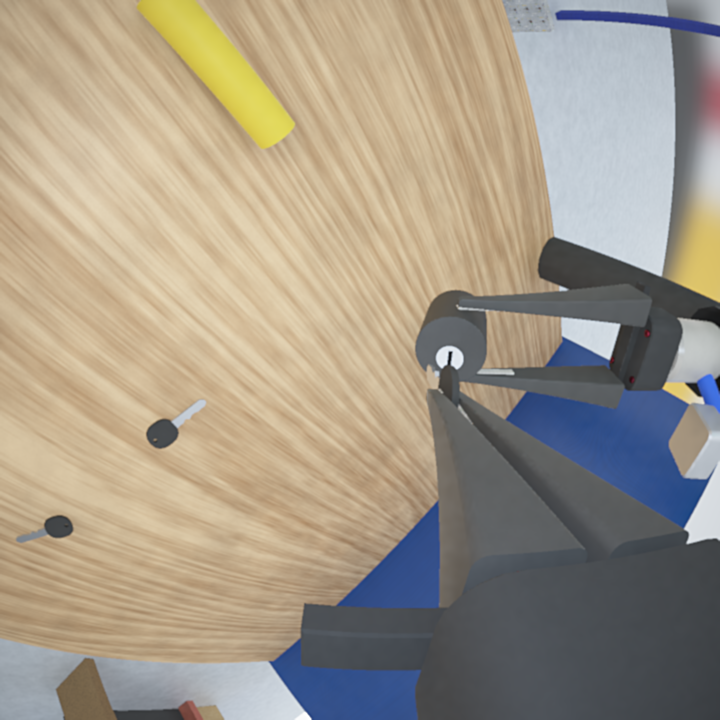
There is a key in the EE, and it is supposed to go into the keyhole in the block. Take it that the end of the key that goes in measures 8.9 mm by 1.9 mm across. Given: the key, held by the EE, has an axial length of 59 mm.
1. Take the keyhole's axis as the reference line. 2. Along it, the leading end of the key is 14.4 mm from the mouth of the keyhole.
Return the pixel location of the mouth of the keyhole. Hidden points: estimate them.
x=449, y=358
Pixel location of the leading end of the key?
x=428, y=369
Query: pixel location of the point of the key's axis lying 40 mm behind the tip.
x=444, y=393
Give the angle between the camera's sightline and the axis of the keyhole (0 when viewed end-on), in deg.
26.9°
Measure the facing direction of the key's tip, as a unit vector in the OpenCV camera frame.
[-0.01, -0.23, 0.97]
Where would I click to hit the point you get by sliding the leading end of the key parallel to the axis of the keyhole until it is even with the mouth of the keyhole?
x=432, y=357
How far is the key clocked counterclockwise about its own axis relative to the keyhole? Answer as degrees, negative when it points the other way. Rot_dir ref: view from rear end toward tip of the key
-1.8
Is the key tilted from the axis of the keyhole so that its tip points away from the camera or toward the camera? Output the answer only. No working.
away
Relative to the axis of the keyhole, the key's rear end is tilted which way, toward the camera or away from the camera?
toward
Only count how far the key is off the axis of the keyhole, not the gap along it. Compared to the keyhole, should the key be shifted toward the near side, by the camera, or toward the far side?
Toward the near side, 1.8 mm.
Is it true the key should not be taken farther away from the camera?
Yes
